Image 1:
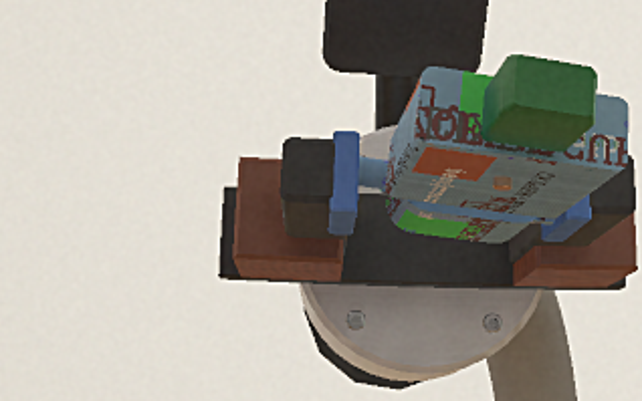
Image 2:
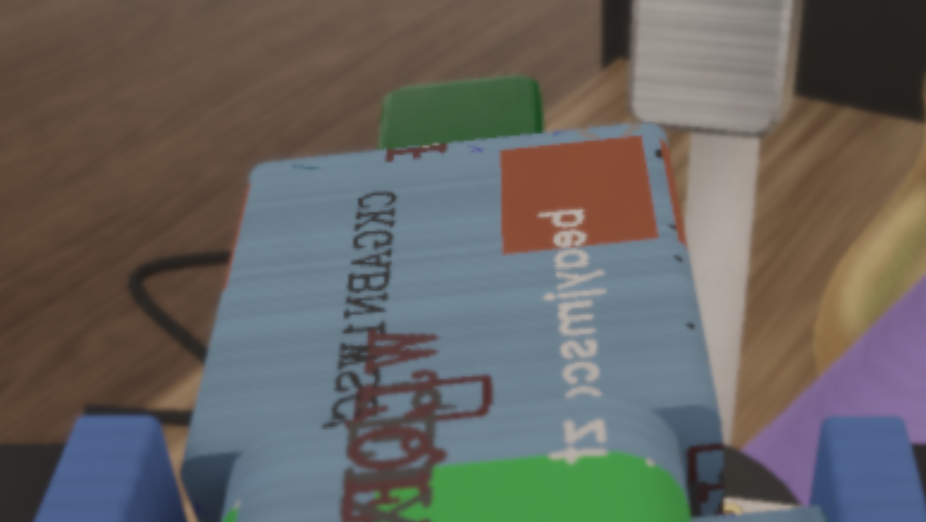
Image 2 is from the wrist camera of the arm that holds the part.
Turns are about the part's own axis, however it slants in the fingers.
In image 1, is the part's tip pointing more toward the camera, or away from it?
Toward

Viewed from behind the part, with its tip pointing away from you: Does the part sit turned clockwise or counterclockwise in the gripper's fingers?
Counterclockwise
